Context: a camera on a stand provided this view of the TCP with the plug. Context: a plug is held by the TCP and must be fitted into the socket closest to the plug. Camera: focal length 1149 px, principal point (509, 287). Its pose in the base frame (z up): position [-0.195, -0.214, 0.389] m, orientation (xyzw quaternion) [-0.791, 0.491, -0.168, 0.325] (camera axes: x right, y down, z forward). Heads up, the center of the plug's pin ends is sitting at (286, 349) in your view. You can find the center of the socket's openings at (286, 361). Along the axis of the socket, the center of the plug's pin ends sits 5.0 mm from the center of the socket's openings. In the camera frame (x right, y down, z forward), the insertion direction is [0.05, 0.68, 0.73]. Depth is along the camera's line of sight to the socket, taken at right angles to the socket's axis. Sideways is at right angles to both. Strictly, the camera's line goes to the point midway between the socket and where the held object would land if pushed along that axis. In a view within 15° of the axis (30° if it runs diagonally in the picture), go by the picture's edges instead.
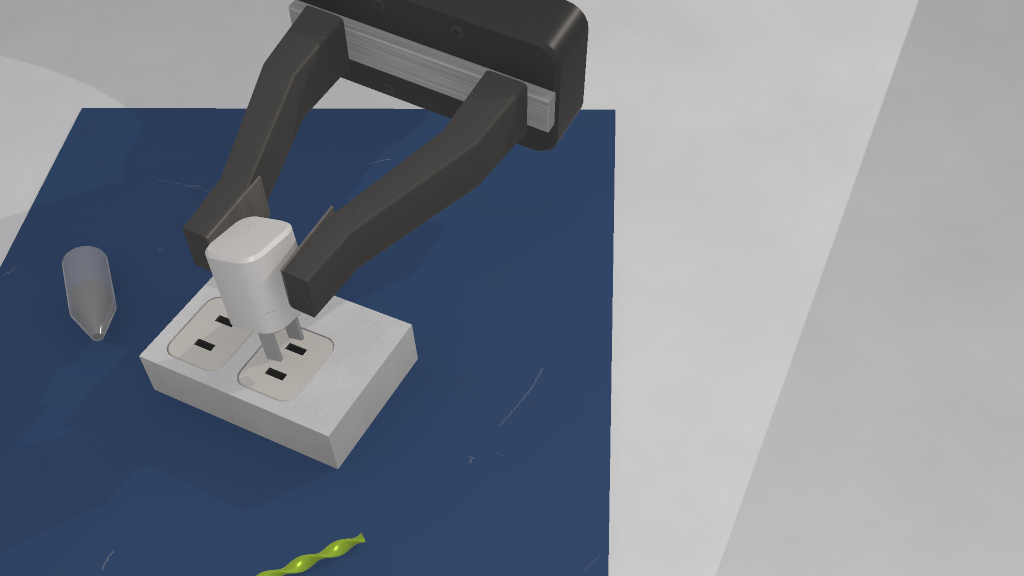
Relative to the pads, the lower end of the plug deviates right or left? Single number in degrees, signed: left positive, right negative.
-17

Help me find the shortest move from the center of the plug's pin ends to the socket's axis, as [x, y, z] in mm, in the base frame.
[-1.7, 0.0, 0.0]

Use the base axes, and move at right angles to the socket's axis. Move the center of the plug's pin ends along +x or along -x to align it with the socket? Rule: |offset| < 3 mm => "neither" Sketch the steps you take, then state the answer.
Move right ≈ -1.3 mm, along [0.74, -0.67, 0.00]
Move farther from the camera ≈ -1.1 mm, along [0.67, 0.74, 0.00]
x: -1.3 × 0.74 + -1.1 × 0.67 = -1.7 mm
Answer: neither

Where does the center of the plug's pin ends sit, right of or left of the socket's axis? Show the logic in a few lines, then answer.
Lower end at (286, 349), socket at (286, 361)
Gap along the axis ≈ 5.0 mm
Pushed straight in, it lands at (288, 358)
Its miss has a component of 3.7 px right
Scale that way ≈ 2.82 px/mm
Offset = 3.7 / 2.82 = 1.3 mm
Answer: Right

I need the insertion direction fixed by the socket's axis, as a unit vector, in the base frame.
[0.00, 0.00, -1.00]

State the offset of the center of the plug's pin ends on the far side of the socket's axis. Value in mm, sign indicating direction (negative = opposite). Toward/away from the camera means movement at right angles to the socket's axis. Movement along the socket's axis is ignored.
+1.1

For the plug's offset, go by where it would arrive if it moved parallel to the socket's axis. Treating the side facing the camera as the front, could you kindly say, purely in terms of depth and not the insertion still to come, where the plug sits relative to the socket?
Behind it

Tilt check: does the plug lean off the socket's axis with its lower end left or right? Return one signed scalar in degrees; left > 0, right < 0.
-1

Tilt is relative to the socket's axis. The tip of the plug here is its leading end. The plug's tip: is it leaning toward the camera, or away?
toward

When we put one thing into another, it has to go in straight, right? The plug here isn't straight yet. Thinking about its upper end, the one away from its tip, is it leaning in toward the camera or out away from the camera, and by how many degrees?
Out away from the camera, 14 degrees.

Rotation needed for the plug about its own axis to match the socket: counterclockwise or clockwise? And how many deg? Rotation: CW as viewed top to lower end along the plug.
0°

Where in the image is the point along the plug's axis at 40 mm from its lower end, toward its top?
(254, 256)

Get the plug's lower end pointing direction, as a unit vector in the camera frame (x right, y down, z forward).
[0.16, 0.82, 0.56]

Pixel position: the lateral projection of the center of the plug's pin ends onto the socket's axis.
(283, 352)

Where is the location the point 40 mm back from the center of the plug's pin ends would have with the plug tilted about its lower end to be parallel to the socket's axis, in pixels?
(262, 272)
